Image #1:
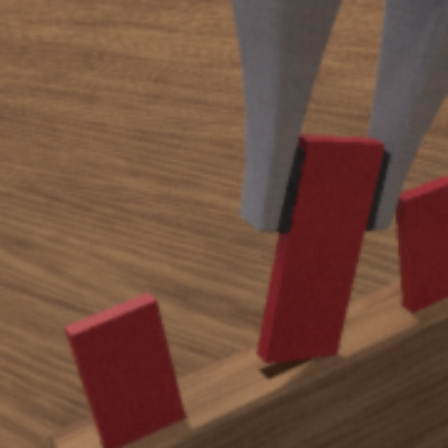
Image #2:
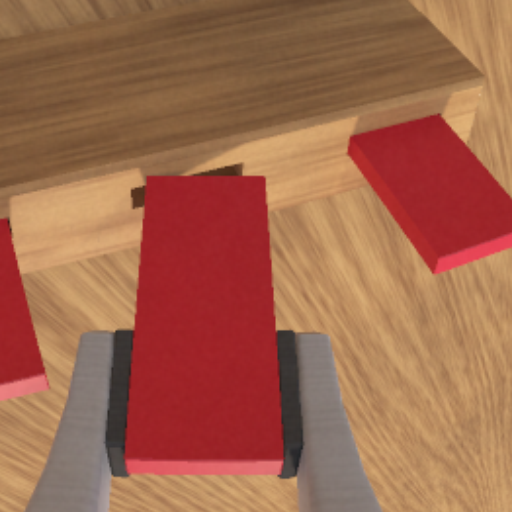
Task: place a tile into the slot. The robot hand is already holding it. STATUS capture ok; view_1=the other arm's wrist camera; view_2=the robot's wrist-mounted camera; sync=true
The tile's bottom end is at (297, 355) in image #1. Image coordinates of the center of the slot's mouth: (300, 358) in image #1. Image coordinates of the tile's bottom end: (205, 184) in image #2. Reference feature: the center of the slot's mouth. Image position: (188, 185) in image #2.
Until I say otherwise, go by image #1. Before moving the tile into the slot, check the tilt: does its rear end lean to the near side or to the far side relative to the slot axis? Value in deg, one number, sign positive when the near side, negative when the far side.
-8
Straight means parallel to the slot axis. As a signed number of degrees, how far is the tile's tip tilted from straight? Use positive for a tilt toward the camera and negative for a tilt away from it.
+8°
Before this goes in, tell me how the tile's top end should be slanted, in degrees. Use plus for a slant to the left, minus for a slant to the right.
+18°
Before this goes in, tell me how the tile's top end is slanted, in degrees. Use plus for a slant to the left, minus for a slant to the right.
-18°
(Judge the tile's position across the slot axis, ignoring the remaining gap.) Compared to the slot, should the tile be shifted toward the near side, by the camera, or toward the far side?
Toward the far side, 3.2 mm.
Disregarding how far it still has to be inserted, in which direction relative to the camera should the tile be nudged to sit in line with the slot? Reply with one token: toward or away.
away
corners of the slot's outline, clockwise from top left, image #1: (258, 370), (330, 337), (341, 346), (268, 380)
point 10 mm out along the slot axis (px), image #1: (294, 320)
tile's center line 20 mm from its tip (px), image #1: (314, 270)
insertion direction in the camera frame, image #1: [0.06, 0.83, 0.55]
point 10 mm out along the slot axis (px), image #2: (209, 229)
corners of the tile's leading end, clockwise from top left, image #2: (146, 174), (265, 175), (263, 193), (148, 193)
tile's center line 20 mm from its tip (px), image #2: (205, 283)
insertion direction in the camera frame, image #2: [-0.33, -0.59, 0.73]
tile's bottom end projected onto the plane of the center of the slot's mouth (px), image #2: (199, 171)
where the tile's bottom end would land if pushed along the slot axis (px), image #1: (299, 367)
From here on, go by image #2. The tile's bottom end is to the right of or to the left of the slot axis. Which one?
right
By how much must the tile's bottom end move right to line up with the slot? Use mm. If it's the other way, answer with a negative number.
-2.6
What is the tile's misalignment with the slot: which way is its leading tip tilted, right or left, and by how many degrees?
Right, 19 degrees
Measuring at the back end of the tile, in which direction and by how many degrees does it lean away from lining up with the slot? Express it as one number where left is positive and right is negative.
+19°
